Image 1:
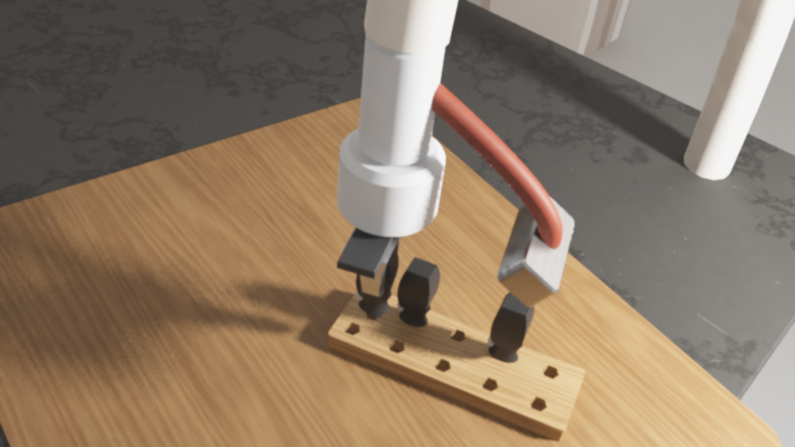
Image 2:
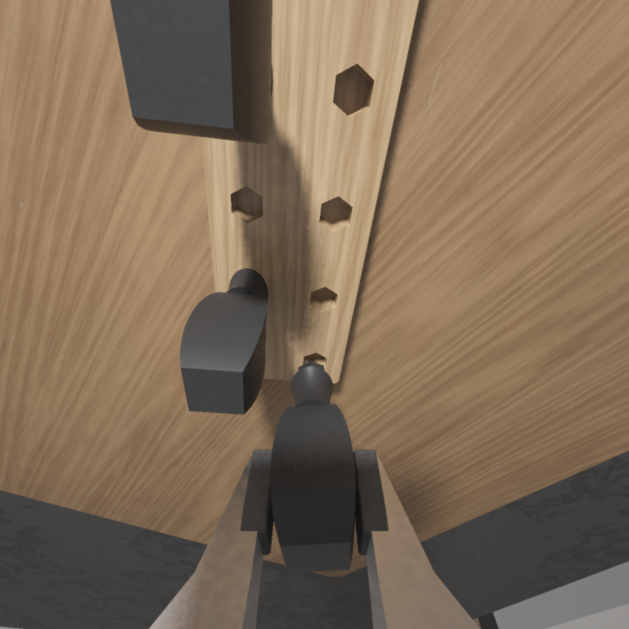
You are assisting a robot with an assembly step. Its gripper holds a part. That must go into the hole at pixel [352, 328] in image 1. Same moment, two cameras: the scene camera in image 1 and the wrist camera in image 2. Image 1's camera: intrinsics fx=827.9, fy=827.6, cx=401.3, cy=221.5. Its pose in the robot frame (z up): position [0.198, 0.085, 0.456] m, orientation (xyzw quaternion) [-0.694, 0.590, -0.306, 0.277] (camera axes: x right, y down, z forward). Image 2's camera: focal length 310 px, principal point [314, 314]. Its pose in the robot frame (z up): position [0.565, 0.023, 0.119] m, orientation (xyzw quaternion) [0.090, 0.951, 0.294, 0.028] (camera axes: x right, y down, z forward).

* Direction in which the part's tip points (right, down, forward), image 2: [-0.03, -0.57, 0.82]
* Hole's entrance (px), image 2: [314, 362]
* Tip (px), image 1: [373, 314]
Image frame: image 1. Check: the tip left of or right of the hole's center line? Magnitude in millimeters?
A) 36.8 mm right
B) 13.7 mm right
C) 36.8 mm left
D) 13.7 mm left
B
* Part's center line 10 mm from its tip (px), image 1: [374, 304]
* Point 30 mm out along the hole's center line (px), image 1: [354, 299]
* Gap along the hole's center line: 19.7 mm
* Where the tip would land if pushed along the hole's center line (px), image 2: [311, 339]
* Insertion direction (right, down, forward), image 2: [0.00, -0.56, 0.83]
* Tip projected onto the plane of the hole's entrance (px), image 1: [371, 333]
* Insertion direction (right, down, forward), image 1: [-0.10, 0.75, 0.66]
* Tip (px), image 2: [311, 371]
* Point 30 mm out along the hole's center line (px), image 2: [314, 416]
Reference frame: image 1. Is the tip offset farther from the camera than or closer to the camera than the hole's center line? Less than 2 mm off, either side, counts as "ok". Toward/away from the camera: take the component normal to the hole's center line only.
Closer
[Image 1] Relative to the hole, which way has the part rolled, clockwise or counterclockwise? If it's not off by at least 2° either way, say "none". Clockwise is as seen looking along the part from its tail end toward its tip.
Counterclockwise
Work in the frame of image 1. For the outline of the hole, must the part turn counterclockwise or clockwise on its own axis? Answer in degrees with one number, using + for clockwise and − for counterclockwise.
9
